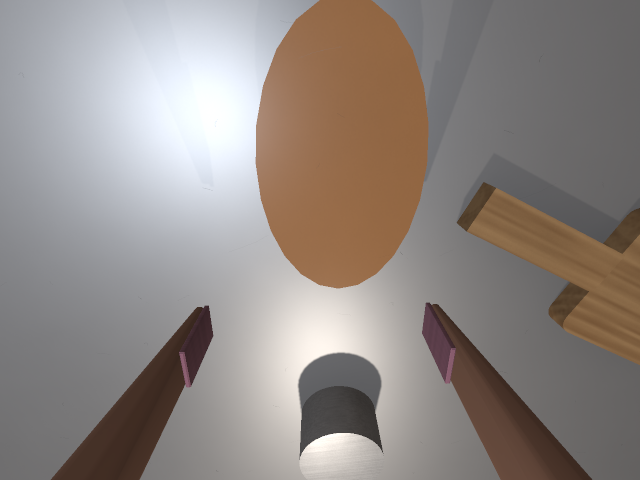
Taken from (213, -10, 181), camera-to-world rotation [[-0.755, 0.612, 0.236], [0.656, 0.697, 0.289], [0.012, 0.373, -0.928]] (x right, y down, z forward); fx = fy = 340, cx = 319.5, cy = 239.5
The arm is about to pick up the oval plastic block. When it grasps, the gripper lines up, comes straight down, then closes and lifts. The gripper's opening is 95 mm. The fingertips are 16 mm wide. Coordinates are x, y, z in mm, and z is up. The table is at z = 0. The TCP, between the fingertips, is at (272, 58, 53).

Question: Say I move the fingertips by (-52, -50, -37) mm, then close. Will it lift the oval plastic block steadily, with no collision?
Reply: Yes.

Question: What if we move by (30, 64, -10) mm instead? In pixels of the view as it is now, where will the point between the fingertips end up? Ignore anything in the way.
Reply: (353, 412)

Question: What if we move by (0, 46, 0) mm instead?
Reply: (380, 379)

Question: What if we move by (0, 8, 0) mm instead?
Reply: (328, 329)
